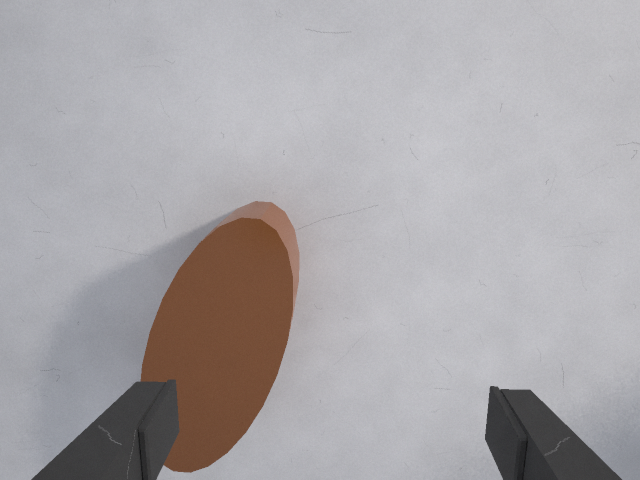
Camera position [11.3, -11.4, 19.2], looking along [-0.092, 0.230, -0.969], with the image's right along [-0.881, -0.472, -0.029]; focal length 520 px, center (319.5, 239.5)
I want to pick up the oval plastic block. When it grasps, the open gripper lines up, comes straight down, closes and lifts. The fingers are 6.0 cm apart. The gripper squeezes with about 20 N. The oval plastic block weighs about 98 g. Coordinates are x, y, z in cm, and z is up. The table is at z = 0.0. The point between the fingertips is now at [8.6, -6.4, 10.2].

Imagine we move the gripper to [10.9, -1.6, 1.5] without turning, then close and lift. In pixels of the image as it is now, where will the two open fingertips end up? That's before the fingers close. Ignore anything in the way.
[138, 349] and [298, 352]

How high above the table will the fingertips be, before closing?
1.5 cm

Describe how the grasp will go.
It's held firmly, and lifts cleanly.
